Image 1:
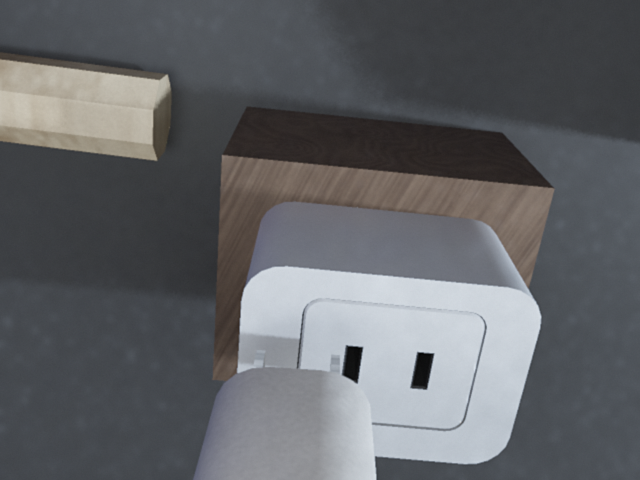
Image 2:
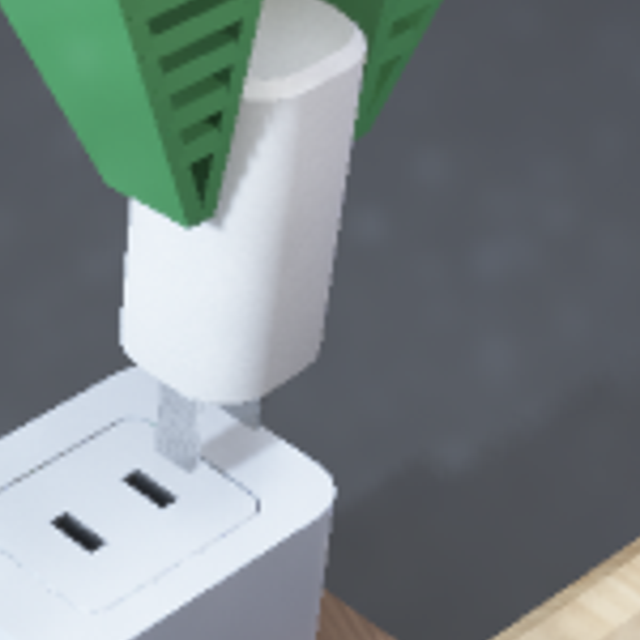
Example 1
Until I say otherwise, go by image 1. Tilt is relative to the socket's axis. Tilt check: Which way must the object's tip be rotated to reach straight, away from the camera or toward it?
The tip must be rotated 2° toward the camera.
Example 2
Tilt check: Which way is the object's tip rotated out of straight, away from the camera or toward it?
The tip is rotated 2° away from the camera.
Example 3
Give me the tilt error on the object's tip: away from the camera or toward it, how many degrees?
Away from the camera, 2°
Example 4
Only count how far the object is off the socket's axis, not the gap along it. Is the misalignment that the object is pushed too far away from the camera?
No
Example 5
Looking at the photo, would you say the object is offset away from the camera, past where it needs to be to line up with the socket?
No
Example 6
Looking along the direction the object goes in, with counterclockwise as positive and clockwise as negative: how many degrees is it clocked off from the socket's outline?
2°
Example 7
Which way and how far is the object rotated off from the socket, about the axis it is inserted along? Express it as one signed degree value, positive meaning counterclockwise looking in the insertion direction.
+2°
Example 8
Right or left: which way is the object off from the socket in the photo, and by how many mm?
Left, 16 mm
